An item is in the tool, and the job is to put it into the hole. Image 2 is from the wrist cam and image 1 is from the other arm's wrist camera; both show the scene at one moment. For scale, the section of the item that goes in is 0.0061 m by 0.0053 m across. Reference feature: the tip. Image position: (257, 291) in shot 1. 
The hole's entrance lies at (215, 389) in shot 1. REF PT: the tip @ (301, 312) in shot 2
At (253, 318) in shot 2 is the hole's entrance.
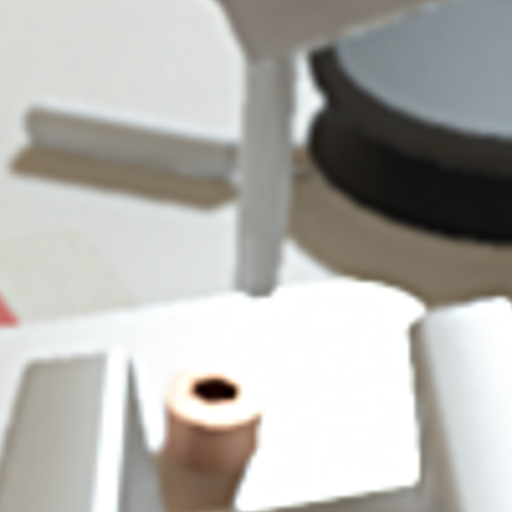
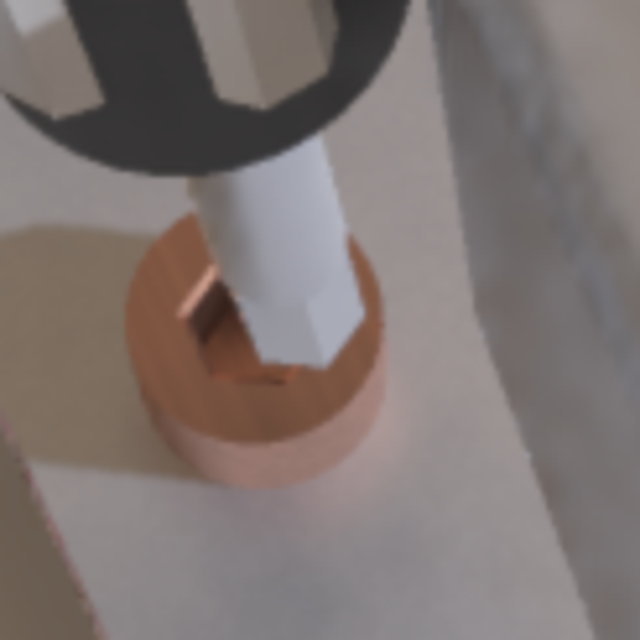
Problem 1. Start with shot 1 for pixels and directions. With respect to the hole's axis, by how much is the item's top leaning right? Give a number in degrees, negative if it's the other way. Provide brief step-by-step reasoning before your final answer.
Tip at (257, 291)
20 mm back along its center line: (266, 151)
If it were straight, that would be at (268, 146)
The difference has a component of 2.4 px left
At about 8.69 px/mm, that's 2.4 / 8.69 = 0.3 mm
Its top leans asin(0.3 / 20) = 1° that way, so its tip points right
Answer: -1

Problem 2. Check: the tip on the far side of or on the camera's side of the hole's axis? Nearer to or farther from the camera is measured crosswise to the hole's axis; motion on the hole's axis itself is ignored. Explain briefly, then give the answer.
Shot 1: tip at (257, 291), hole at (215, 389)
Shot 2: tip at (301, 312), hole at (253, 318)
Let g be the gap along the axis, d the offset away from shot 1's camera, and s the offset to the right in shot 1
s ≈ 4.3 mm
In shot 1 it looks 12.3 mm out along the axis: 0.8 g + 0.6 d - 0.01 s = 12.3
In shot 2 it looks 2.2 mm across the axis (right is positive): 1.0 d - 0.1 s = 2.2
Solving: g = 13.5 mm, d = 2.6 mm
Answer: far side

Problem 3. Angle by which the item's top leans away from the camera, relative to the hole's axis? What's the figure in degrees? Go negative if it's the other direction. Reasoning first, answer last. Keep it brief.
If it were straight, the item would be seen about 57° from end-on
It's seen about 54° from end-on
Its top leans 57 - 54 = 3° towards the camera, so its tip points away from the camera
Answer: -3

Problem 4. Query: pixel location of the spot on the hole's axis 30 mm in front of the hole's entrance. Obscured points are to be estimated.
(228, 181)

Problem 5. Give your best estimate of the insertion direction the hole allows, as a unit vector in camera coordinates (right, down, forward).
[-0.07, 0.78, 0.63]

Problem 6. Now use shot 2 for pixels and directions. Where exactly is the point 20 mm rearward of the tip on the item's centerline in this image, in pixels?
(252, 163)

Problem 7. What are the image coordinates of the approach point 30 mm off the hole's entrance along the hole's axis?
(212, 107)

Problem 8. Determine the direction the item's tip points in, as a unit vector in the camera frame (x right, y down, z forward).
[0.15, 0.43, 0.89]

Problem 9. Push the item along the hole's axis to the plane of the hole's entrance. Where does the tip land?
(314, 394)

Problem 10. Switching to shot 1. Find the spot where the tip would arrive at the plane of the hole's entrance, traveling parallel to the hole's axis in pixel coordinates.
(250, 379)
